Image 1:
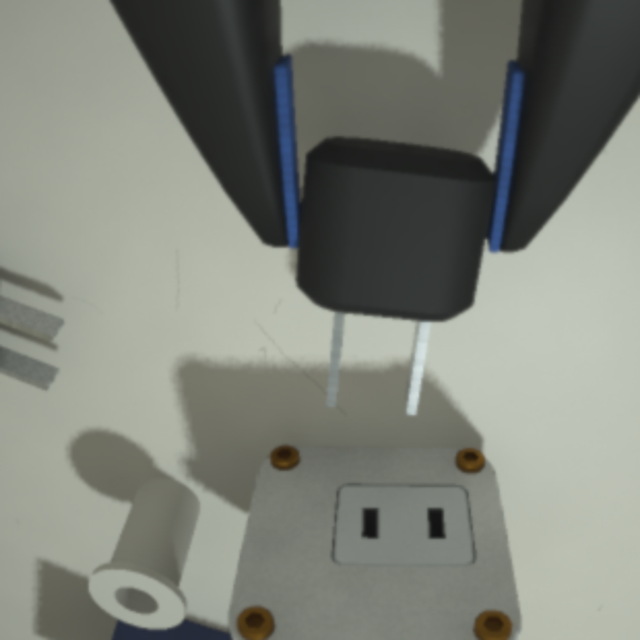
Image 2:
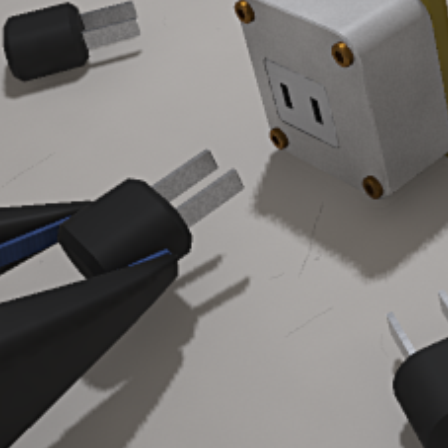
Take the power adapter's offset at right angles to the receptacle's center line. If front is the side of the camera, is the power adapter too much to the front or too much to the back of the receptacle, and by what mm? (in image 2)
Too much to the front, 5.1 mm.
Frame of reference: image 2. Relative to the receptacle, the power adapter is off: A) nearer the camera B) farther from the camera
A
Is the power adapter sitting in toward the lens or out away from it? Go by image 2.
in
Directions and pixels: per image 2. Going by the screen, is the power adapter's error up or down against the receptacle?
The error is down on the screen.
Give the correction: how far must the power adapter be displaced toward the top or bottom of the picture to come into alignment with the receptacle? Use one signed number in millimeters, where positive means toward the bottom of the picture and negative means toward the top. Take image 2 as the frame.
-3.4 mm
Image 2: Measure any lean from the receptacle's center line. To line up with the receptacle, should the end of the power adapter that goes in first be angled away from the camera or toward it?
away
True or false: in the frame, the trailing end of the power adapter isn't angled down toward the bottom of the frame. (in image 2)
False
